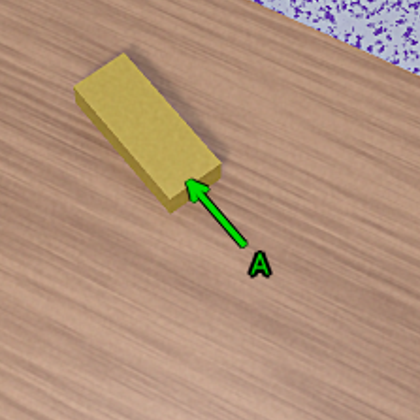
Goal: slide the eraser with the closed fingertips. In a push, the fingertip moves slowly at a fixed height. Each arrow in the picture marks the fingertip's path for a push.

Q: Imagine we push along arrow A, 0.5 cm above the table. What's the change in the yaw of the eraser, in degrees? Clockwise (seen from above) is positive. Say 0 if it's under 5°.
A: 0
